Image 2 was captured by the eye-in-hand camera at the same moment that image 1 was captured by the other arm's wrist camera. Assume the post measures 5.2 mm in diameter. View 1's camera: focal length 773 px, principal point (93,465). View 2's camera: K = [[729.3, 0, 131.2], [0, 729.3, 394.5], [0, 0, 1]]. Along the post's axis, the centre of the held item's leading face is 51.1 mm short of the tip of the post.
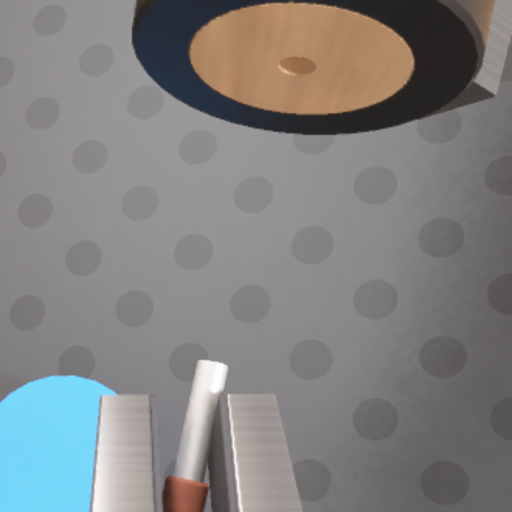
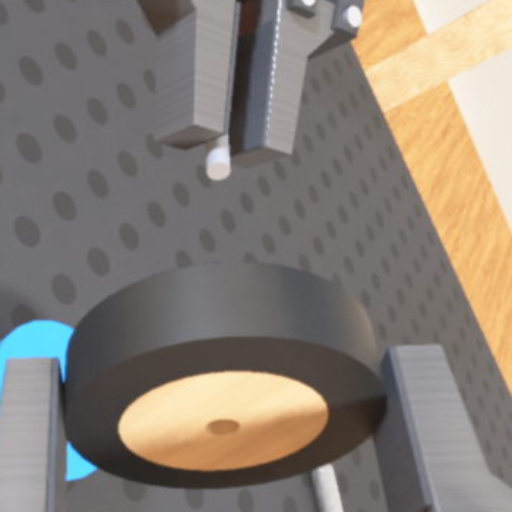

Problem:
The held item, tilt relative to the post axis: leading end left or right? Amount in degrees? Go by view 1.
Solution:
1.8° right
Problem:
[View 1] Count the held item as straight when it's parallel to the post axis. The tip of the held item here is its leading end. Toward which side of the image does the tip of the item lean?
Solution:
Right
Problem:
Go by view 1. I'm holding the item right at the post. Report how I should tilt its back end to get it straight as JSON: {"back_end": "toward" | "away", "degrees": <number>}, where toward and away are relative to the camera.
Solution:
{"back_end": "away", "degrees": 1.6}
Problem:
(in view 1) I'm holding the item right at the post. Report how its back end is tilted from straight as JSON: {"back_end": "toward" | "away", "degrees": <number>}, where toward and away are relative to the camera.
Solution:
{"back_end": "toward", "degrees": 1.6}
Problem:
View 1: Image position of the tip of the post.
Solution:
(213,363)
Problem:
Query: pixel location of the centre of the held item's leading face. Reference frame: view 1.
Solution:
(297,66)
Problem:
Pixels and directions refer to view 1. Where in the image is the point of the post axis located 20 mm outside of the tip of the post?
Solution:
(238,246)
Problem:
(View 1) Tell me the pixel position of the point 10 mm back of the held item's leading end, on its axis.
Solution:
(308,5)
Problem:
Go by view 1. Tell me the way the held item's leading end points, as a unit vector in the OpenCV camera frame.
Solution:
[-0.17, 0.98, 0.05]
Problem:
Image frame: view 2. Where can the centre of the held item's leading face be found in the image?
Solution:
(215,357)
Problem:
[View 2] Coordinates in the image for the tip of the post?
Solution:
(218,171)
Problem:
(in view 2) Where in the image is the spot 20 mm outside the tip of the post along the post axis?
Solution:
(222,238)
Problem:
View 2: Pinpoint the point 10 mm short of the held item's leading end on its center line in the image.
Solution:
(220,404)
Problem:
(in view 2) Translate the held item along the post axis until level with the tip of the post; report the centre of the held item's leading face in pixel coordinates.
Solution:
(207,165)
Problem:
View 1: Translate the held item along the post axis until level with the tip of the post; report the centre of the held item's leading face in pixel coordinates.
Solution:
(231,367)
